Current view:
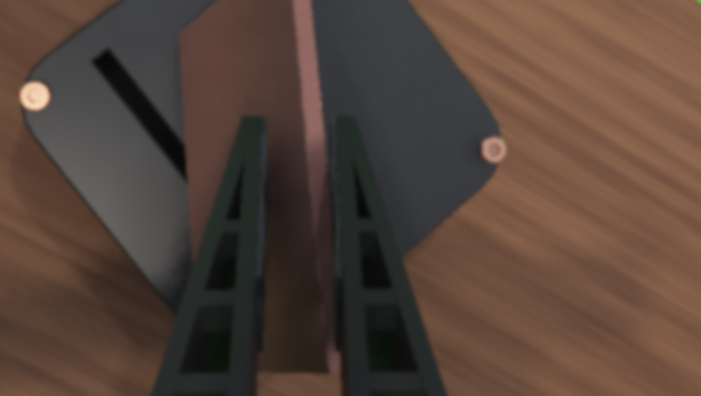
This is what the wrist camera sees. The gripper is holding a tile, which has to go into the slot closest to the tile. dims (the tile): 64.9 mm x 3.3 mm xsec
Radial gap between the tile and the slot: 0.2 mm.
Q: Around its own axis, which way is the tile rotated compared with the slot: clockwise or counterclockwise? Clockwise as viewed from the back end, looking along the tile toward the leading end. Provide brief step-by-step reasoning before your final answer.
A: Across its leading end, its midline runs from (186, 34) to (206, 369)
Matched to the slot, that would run from (92, 61) to (297, 322)
So it's rolled about 37° clockwise
Answer: clockwise
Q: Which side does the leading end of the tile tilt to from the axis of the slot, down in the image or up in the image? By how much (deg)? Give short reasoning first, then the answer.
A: Leading end at (196, 193)
30 mm back along its center line: (260, 166)
If it were straight, that would be at (210, 211)
The difference has a component of 43.3 px up in the image
At about 6.12 px/mm, that's 43.3 / 6.12 = 7.1 mm
Its back end leans asin(7.1 / 30) = 14° that way, so its leading end points down in the image
Answer: 14° down
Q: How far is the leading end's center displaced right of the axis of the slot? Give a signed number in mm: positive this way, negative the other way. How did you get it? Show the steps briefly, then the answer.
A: Leading end at (196, 193), slot at (198, 180)
Gap along the axis ≈ 11.2 mm
Pushed straight in, it lands at (191, 187)
Its miss has a component of 6.9 px left
Scale that way ≈ 4.87 px/mm
Offset = 6.9 / 4.87 = 1.4 mm
Answer: -1.4
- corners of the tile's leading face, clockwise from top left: (178, 33), (193, 34), (215, 368), (198, 370)
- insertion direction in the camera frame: [-0.20, 0.07, 0.98]
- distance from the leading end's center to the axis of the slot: 2.0 mm
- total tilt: 22°
